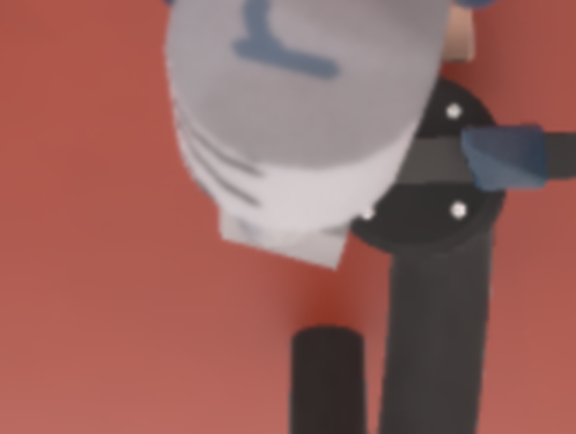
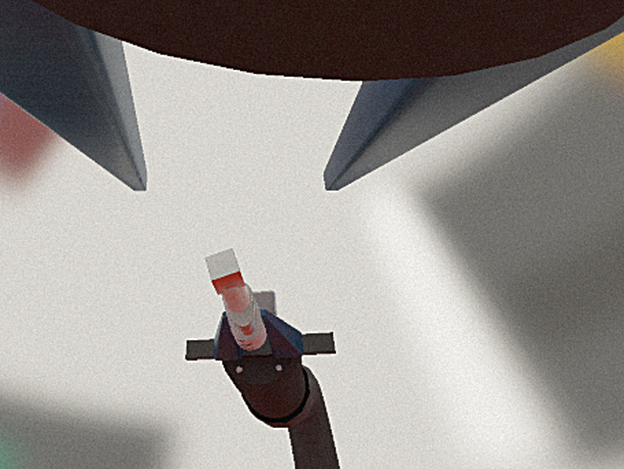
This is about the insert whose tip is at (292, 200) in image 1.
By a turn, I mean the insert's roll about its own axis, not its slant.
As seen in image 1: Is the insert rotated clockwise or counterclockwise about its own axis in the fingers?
Clockwise

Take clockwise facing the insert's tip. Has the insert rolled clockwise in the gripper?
No

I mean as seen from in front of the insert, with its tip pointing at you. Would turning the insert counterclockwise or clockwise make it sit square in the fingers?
Clockwise
